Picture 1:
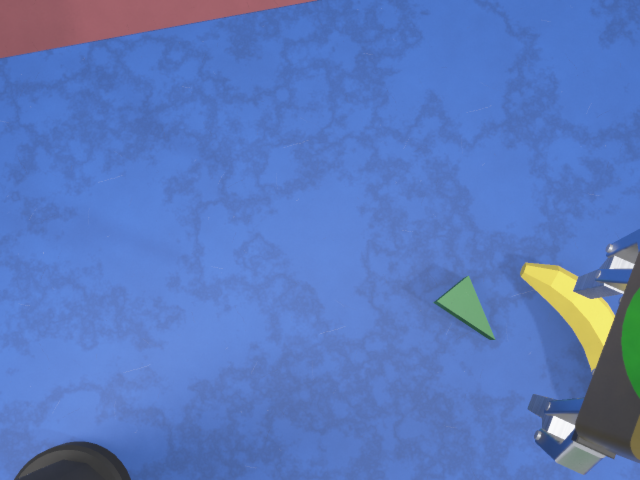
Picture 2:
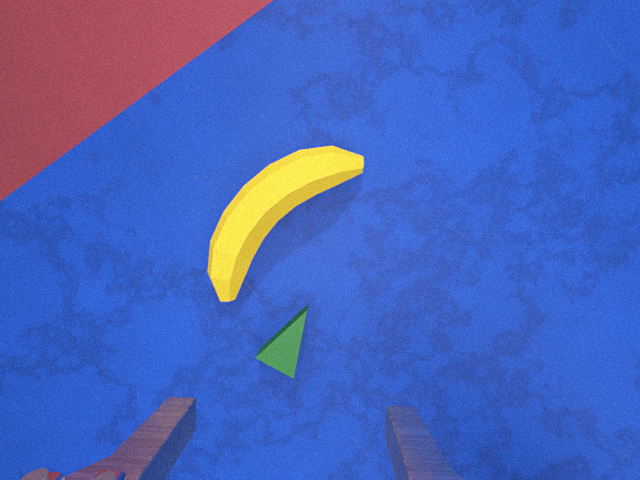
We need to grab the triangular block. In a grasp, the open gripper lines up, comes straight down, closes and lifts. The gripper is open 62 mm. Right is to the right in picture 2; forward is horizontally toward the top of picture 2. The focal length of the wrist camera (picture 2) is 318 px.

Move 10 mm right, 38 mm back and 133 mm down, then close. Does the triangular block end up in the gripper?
No.

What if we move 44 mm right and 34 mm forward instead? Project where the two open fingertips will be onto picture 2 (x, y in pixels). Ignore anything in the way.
[331, 313] and [530, 320]

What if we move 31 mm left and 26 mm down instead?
[146, 373] and [297, 379]

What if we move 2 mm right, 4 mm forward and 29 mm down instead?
[227, 361] and [376, 367]
